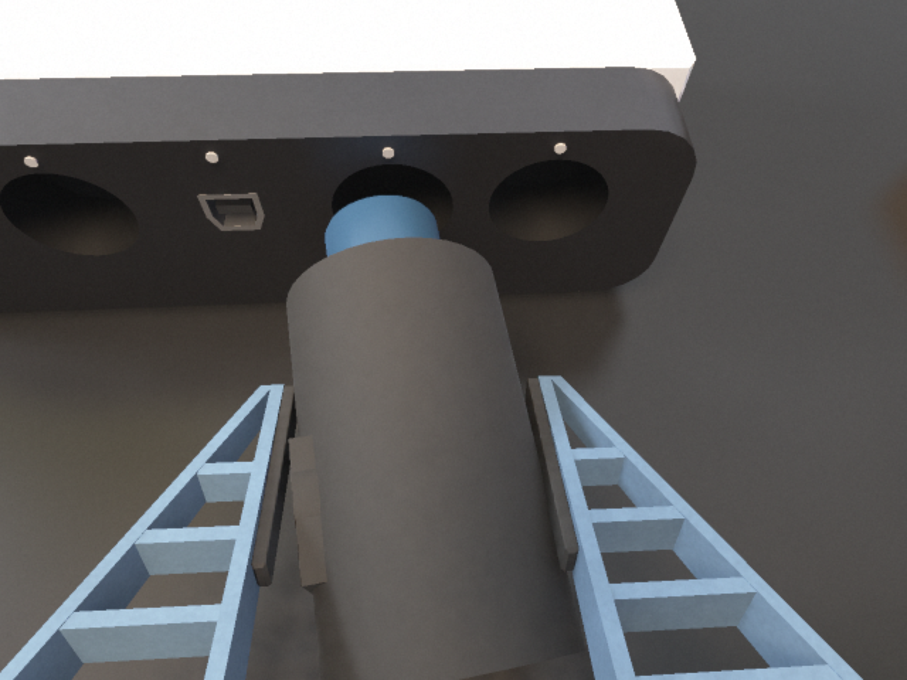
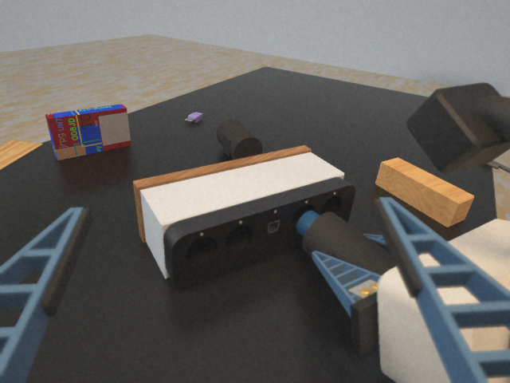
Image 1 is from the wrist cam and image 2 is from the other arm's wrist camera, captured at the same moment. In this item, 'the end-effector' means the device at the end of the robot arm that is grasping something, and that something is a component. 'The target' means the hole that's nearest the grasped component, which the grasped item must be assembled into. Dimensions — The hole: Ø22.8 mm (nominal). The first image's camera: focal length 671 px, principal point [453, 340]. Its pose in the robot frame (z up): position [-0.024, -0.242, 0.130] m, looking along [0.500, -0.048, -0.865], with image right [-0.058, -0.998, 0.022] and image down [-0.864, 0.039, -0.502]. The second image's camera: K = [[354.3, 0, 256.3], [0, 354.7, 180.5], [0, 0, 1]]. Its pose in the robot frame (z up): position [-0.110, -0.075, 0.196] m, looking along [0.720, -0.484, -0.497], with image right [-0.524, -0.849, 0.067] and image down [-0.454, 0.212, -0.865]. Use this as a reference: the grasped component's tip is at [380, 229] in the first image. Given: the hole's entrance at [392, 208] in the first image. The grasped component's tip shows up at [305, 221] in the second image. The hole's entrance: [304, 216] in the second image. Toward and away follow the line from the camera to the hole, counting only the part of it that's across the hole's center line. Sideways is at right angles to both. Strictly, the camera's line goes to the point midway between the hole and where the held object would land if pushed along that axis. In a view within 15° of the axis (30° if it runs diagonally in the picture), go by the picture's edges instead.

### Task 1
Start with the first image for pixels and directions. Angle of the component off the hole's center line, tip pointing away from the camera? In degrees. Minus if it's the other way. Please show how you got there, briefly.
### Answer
If it were straight, the component would be seen about 50° from end-on
It's seen about 55° from end-on
Its rear end leans 55 - 50 = 5° farther from the camera, so its tip points closer to the camera
Answer: -5
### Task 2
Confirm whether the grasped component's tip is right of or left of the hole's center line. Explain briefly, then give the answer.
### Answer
Tip at [380, 229], hole at [392, 208]
Gap along the axis ≈ 4.7 mm
Pushed straight in, it lands at [380, 209]
Its miss has a component of 12.3 px left
Scale that way ≈ 5.33 px/mm
Offset = 12.3 / 5.33 = 2.3 mm
Answer: Left
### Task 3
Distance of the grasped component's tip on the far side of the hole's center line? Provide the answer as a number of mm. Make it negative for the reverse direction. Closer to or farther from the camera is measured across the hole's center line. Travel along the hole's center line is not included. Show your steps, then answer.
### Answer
The first image: tip at [380, 229], hole at [392, 208]
The second image: tip at [305, 221], hole at [304, 216]
Let g be the gap along the axis, d the offset away from the first image's camera, and s the offset to the right in the first image
s ≈ -2.3 mm
In the first image it looks 3.9 mm out along the axis: 0.75 g + 0.66 d + 0.01 s = 3.9
In the second image it looks 1.9 mm across the axis (down is positive): 0.75 d - 0.67 s = 1.9
Solving: g = 4.8 mm, d = 0.5 mm
Answer: 0.5
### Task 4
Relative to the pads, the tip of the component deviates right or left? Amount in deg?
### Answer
8° left
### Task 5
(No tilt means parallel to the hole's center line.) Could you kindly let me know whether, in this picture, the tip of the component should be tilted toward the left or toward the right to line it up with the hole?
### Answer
The tip should be tilted toward the right.
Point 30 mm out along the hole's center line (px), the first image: [395, 346]
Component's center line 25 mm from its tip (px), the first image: [401, 349]
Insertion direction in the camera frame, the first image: [-0.06, -0.86, 0.50]
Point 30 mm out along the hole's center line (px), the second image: [329, 238]
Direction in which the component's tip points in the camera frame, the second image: [-0.62, -0.49, 0.61]
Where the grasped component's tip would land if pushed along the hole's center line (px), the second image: [301, 217]
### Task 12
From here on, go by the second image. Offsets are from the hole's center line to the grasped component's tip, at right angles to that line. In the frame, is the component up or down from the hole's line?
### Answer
It's down from the line in the frame.
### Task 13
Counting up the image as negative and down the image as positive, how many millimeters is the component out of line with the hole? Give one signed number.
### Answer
+1.9 mm
